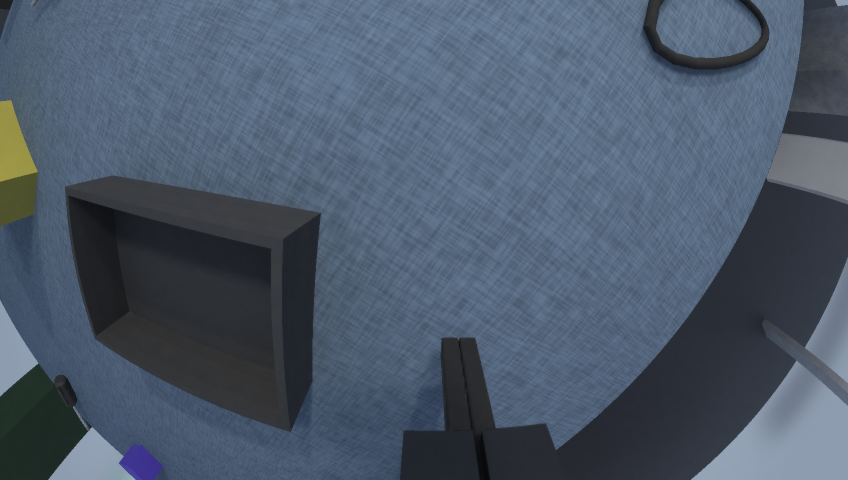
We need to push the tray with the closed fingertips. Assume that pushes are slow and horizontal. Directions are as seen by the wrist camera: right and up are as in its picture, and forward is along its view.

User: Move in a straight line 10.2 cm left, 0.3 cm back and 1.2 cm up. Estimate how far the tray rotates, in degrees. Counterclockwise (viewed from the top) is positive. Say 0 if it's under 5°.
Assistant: 0

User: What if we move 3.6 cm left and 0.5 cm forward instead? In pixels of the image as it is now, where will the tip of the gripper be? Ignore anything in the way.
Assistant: [366, 341]

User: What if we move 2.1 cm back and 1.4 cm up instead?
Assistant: [465, 326]
